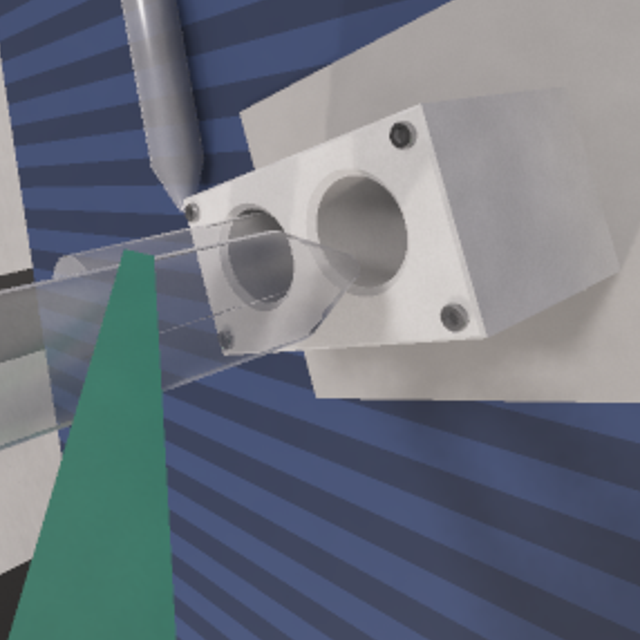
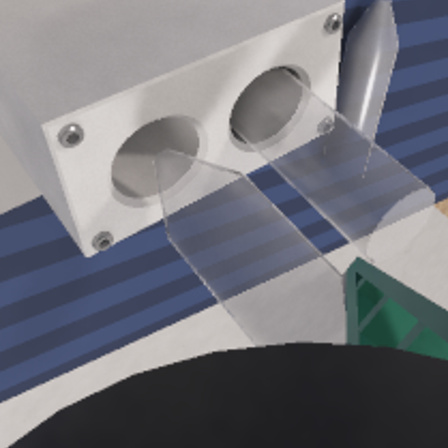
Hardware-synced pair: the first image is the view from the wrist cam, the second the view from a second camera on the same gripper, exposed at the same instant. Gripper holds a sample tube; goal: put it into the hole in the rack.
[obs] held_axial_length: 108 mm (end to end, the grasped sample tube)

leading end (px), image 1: x=349, y=266
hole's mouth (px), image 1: x=354, y=233
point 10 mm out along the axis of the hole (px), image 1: x=327, y=240
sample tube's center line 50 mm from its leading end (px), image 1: x=185, y=314
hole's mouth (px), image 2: x=160, y=162
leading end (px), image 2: x=164, y=158
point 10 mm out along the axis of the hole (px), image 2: x=178, y=182
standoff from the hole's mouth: 6.2 mm
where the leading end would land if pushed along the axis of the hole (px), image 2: x=152, y=145
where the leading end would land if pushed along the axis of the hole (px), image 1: x=366, y=261
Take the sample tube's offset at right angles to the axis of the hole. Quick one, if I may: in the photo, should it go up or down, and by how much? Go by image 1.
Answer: Up, 7.7 mm
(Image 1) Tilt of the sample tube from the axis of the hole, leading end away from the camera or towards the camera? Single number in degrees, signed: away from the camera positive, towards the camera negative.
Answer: 0
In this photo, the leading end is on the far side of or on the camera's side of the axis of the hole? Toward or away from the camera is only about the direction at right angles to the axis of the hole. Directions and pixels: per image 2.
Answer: camera's side
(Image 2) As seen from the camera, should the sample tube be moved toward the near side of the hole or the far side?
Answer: far
